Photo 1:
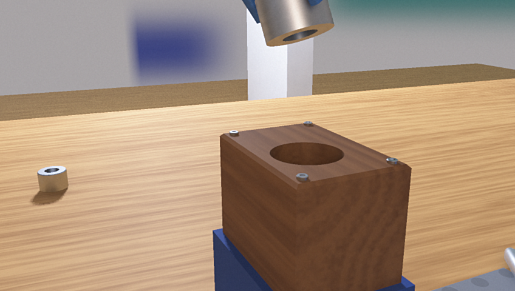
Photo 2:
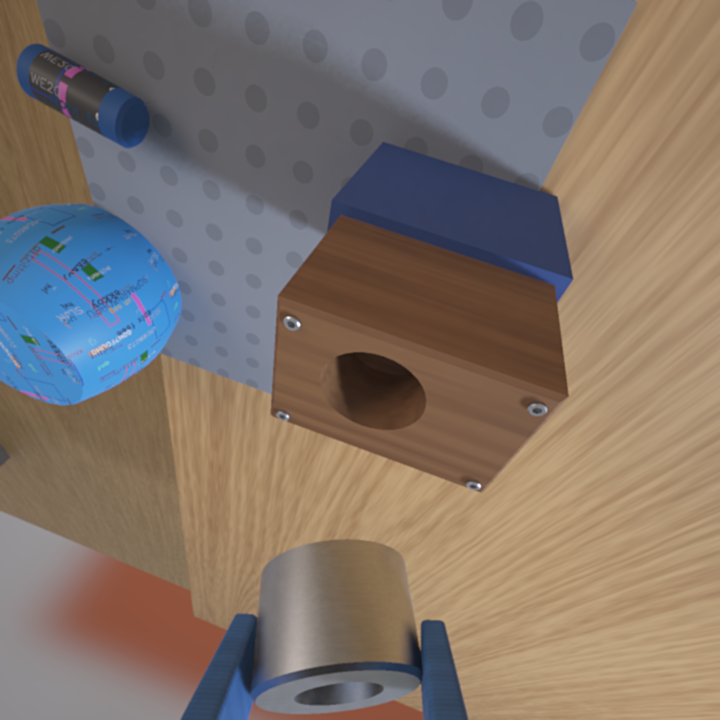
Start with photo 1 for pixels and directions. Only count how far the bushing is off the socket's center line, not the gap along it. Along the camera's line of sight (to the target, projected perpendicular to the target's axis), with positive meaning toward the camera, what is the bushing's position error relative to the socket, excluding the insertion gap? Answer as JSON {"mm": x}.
{"mm": -3.9}
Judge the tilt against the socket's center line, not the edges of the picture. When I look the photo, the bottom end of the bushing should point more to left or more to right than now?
left
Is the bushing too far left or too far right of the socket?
left
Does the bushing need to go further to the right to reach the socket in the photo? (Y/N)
Y
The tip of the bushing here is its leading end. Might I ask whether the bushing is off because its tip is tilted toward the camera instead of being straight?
Yes
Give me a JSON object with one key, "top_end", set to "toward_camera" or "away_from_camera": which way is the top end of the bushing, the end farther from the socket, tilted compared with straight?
{"top_end": "away_from_camera"}
